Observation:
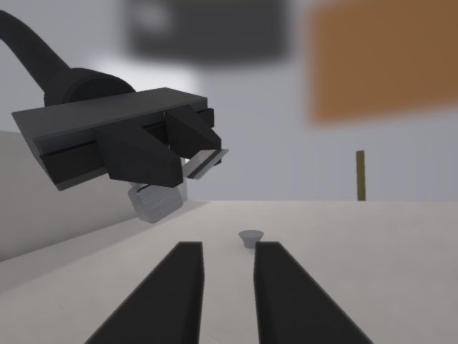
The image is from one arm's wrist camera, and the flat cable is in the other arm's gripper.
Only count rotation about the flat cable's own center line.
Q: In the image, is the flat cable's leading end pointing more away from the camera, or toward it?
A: Toward
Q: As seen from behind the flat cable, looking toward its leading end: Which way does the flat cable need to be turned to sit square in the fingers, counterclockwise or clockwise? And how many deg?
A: Counterclockwise, 15°
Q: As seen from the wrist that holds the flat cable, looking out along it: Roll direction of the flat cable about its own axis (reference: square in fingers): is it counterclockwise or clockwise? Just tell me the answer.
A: Clockwise
